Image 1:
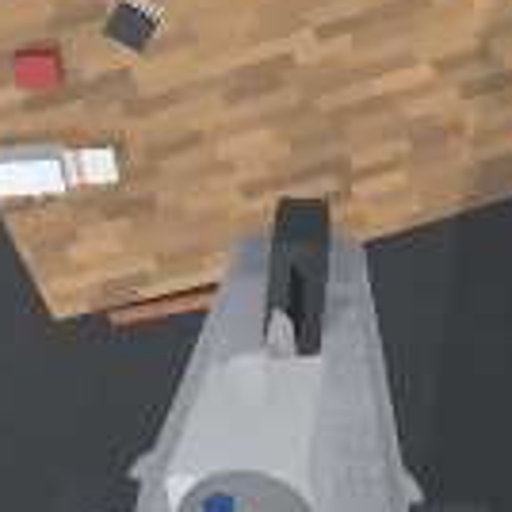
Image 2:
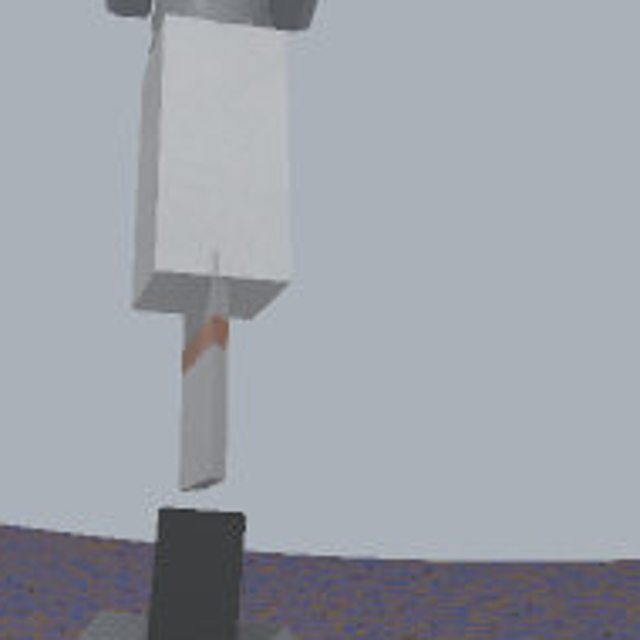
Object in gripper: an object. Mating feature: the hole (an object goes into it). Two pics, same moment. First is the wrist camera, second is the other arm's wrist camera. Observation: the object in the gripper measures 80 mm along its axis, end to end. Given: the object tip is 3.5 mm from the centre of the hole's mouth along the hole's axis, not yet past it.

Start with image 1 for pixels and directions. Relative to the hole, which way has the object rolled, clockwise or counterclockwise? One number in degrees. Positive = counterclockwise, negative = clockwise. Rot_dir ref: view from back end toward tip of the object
+12
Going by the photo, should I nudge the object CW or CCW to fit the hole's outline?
Nudge it 12° CW.
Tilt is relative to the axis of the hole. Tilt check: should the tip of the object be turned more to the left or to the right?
left
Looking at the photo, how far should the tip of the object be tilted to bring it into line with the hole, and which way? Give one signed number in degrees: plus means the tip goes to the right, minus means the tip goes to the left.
-3°
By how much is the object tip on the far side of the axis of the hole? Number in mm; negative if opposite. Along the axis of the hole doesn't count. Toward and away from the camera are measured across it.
+5.6
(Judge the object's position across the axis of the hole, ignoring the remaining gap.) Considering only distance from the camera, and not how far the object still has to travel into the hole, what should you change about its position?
Move it closer to the camera
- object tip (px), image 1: x=290, y=354
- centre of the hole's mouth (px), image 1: x=294, y=315
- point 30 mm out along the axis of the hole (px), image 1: x=288, y=387
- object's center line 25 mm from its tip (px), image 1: x=274, y=418
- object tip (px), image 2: x=203, y=485
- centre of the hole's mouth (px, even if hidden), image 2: x=201, y=518
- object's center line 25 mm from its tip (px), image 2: x=207, y=283
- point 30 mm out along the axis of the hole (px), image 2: x=219, y=286
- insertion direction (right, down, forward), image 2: [-0.09, 0.89, -0.45]
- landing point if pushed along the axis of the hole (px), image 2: x=201, y=514
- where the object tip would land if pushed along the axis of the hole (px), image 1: x=290, y=346
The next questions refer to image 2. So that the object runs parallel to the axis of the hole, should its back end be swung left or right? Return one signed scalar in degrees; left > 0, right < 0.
-3
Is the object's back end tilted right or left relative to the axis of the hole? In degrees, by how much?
3° left
